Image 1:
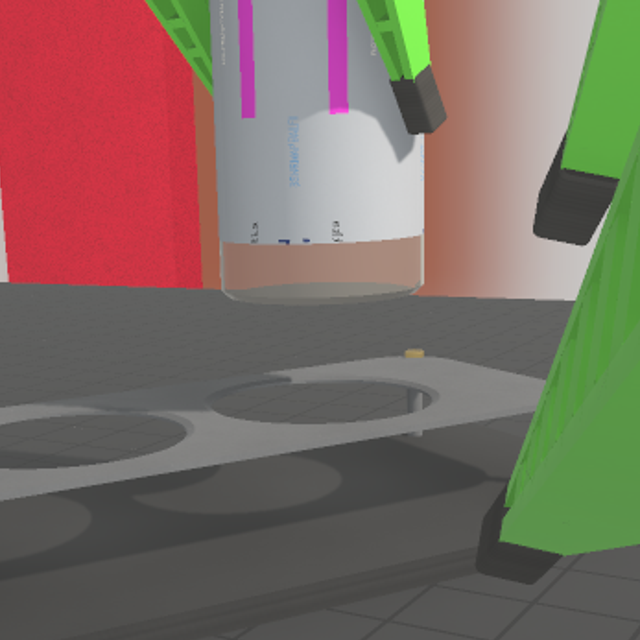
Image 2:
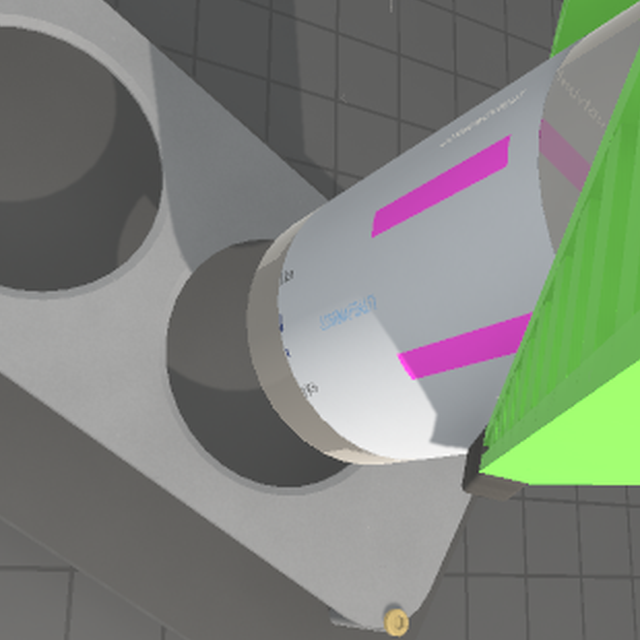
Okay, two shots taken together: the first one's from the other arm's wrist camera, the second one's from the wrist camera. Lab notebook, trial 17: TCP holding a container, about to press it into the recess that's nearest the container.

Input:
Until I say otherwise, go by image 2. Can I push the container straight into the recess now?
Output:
Yes. It's lined up and straight, so push it straight in.
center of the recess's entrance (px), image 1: (320, 397)
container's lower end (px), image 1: (322, 292)
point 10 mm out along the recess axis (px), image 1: (319, 361)
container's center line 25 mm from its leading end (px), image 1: (320, 198)
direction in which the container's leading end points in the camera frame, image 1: [0.04, 0.97, 0.24]
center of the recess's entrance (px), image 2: (286, 359)
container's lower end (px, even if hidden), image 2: (358, 336)
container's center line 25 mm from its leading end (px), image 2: (430, 310)
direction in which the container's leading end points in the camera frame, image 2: [-0.48, 0.19, 0.86]
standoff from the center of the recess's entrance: 28.6 mm
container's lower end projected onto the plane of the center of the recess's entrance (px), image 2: (293, 360)
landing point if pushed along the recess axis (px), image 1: (324, 396)
